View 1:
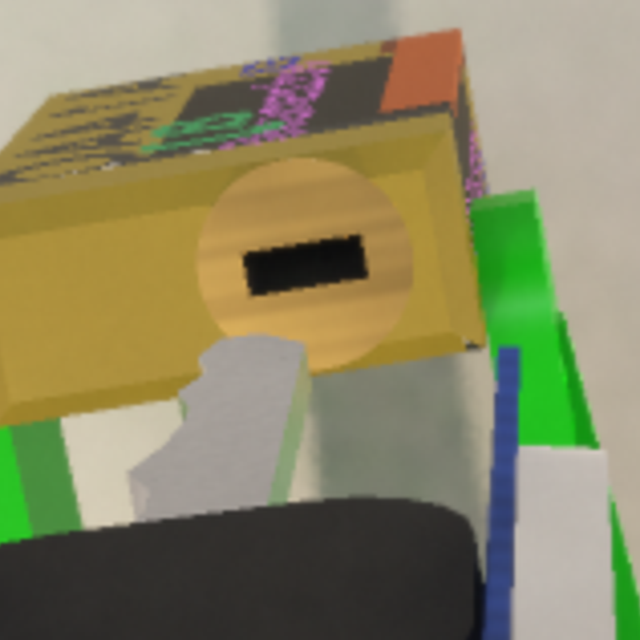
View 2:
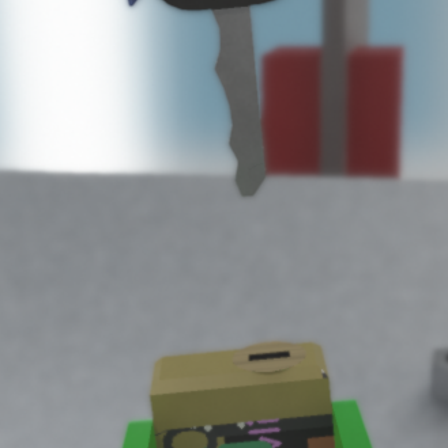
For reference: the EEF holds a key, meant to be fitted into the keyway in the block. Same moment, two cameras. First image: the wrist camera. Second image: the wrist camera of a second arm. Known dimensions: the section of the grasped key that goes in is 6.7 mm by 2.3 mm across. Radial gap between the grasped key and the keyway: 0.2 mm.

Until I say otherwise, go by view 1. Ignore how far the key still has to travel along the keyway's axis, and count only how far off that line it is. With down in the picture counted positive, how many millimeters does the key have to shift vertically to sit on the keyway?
1.4 mm
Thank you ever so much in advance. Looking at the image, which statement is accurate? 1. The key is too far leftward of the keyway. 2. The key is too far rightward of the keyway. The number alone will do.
1
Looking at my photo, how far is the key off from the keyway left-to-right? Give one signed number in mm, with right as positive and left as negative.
-1.1 mm
